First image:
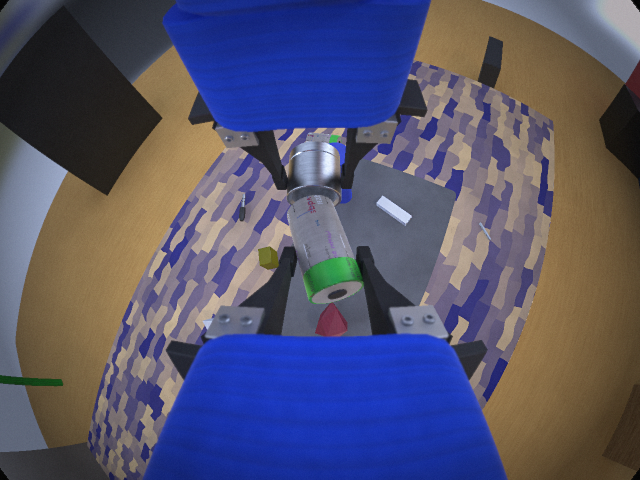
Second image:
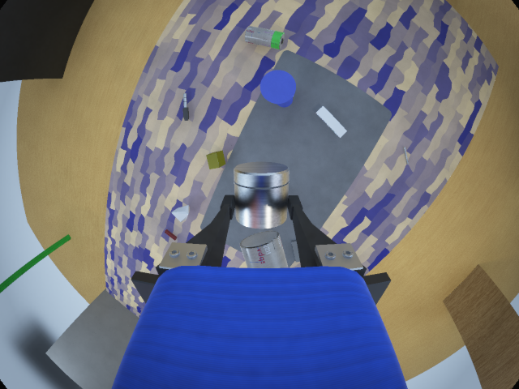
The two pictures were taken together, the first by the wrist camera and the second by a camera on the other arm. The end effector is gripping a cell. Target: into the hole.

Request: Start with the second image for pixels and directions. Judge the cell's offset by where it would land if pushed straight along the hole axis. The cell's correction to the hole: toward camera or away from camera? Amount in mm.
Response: Away from camera, 10.7 mm.

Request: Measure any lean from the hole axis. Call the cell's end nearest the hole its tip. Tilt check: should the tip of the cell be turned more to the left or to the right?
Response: right

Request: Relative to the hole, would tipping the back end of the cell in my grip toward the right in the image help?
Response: No

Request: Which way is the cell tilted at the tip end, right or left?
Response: Left

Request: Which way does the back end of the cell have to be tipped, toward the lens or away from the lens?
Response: Away from the lens

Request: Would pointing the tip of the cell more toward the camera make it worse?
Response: No

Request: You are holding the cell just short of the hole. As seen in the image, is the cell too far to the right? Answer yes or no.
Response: No
